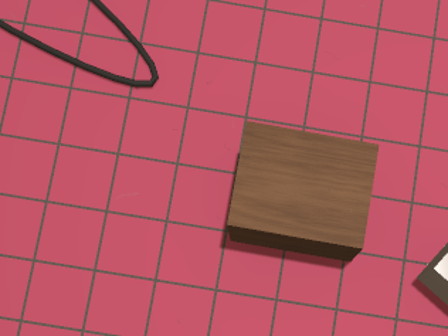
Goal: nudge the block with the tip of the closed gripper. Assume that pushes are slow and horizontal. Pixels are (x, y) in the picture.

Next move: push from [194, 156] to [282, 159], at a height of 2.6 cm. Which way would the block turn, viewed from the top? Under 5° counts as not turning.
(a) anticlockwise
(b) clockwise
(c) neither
b
